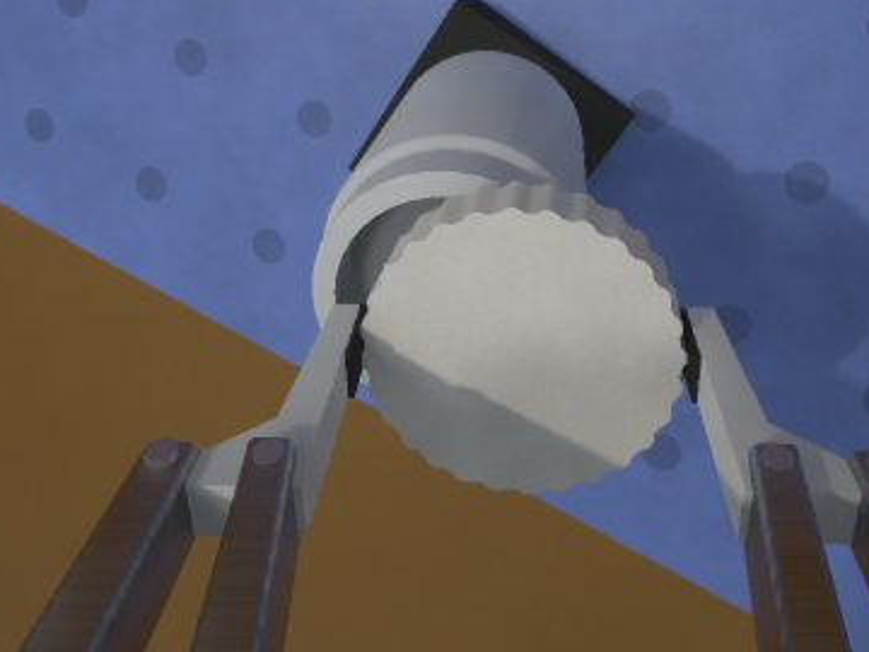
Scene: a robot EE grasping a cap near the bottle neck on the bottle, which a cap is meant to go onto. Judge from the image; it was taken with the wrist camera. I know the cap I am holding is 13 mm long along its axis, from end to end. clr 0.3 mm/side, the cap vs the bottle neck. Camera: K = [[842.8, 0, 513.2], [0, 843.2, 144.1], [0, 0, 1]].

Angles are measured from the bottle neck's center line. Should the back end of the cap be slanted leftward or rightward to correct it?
It should be slanted rightward.
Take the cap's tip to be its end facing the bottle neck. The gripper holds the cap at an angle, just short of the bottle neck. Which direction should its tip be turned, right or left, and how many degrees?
Left, 2 degrees
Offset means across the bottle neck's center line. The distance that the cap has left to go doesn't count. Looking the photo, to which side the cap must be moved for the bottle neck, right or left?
Left
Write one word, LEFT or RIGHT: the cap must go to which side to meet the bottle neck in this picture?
LEFT
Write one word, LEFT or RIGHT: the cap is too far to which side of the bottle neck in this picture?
RIGHT
